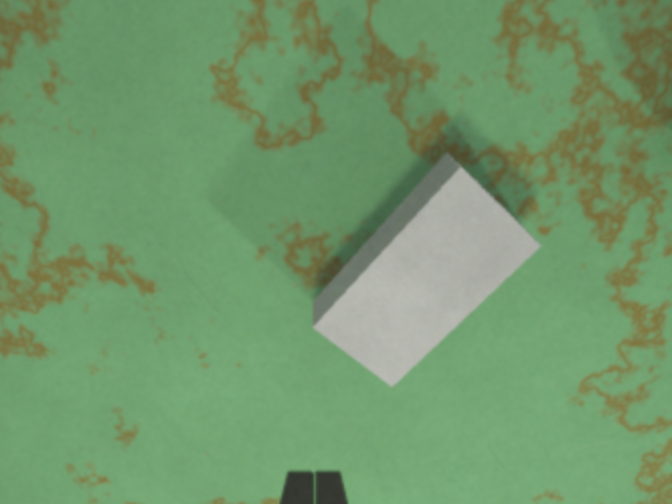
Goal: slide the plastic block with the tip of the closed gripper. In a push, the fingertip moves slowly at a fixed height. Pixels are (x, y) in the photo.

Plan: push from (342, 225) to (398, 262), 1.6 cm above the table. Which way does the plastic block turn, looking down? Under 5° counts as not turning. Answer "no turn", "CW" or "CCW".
no turn
